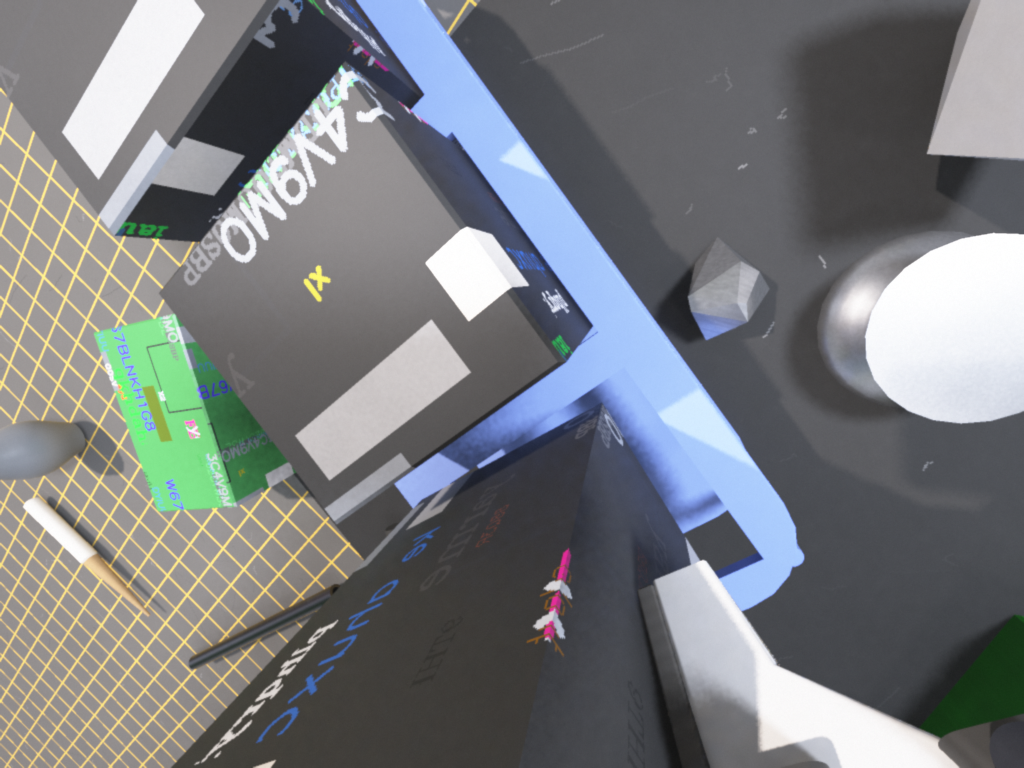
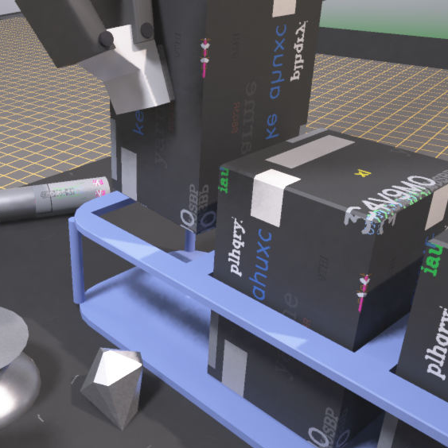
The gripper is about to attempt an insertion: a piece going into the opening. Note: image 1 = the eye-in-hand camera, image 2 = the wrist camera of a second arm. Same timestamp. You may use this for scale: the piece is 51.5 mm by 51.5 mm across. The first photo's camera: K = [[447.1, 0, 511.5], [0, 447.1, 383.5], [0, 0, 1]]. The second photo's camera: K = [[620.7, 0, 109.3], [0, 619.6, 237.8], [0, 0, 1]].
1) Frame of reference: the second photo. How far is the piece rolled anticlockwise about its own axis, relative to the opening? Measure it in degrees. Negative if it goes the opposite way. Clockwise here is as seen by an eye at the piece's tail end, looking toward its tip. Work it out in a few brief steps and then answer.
Across its tip, its midline runs from (152, 210) to (247, 178)
Matched to the opening, that would run from (156, 212) to (243, 177)
So it's rolled about 5° clockwise
So: -5
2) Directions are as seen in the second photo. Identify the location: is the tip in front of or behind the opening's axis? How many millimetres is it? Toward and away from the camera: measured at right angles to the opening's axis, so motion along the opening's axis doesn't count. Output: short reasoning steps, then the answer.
The second photo: tip at (202, 193), opening at (186, 214)
The first photo: tip at (563, 544), opening at (595, 518)
Let g be the gap along the axis, d the offset away from the second photo's camera, and s the offset to the right in the second photo
s ≈ 6.1 mm
In the second photo it looks 8.4 mm out along the axis: 0.9 g + 0.44 d - 0.01 s = 8.4
In the first photo it looks 7.3 mm out along the axis: 0.5 g + 0.86 d - 0.06 s = 7.3
Solving: g = 7.0 mm, d = 4.8 mm
So: Behind, 4.8 mm
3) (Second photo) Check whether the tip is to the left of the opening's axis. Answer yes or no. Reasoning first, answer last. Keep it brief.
Tip at (202, 193), opening at (186, 214)
Gap along the axis ≈ 7.0 mm
Pushed straight in, it lands at (201, 209)
Its miss has a component of 15.3 px to the right
Scale that way ≈ 2.53 px/mm
Offset = 15.3 / 2.53 = 6.0 mm
So: No
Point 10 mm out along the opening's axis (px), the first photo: (591, 541)
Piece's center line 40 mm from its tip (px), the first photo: (526, 693)
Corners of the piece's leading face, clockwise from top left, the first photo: (427, 499), (600, 406), (718, 595), (532, 659)
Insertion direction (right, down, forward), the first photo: [0.25, -0.23, 0.94]
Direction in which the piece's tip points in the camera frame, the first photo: [0.25, -0.23, 0.94]
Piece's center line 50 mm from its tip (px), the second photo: (208, 66)
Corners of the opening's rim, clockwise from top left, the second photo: (90, 212), (185, 177), (284, 216), (186, 263)
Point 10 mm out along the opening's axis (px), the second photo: (186, 191)
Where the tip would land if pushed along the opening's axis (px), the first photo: (567, 528)
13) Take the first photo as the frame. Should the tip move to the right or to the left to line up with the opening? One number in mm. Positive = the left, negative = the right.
-6.1
